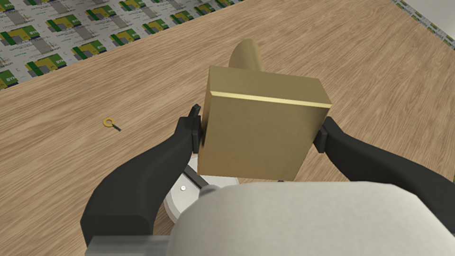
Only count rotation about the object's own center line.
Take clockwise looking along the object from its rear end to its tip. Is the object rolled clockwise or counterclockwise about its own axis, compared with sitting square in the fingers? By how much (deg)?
Clockwise, 9 degrees
